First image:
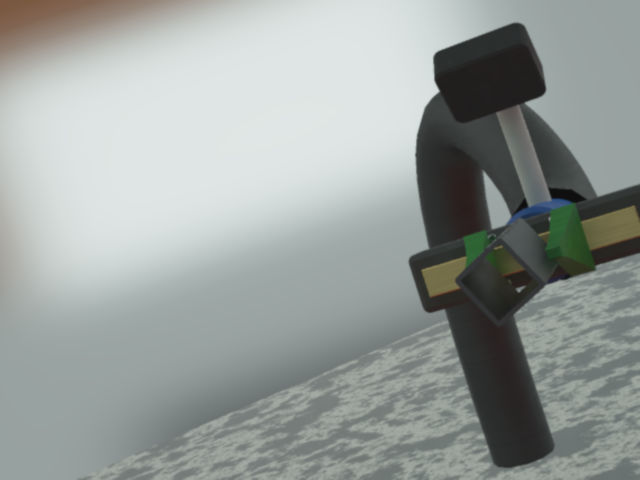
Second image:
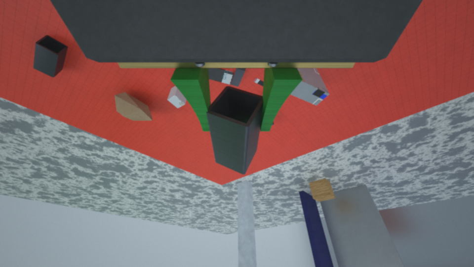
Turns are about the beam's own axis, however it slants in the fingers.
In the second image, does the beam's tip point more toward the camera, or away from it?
away

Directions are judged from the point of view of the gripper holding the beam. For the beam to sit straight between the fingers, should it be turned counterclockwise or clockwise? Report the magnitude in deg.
counterclockwise, 26°
